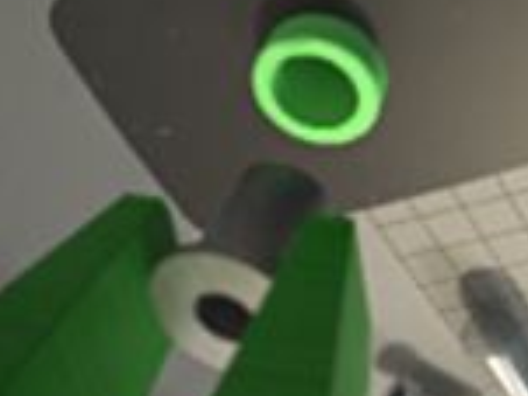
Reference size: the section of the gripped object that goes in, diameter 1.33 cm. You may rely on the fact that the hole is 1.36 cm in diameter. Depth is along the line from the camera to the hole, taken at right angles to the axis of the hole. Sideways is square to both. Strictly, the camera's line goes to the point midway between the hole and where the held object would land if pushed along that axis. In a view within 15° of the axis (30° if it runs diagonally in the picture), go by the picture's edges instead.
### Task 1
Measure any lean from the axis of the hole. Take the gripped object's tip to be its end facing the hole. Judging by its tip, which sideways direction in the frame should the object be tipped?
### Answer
Left
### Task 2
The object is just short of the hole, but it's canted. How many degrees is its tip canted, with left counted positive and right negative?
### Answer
-3°
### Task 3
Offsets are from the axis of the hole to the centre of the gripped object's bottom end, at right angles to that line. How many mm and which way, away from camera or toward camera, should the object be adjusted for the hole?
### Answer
3.7 mm toward the camera.
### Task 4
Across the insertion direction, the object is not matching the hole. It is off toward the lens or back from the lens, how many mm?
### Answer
Back from the lens, 3.7 mm.
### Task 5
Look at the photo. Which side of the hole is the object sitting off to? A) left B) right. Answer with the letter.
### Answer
B
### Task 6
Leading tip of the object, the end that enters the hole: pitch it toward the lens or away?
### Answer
Toward the lens
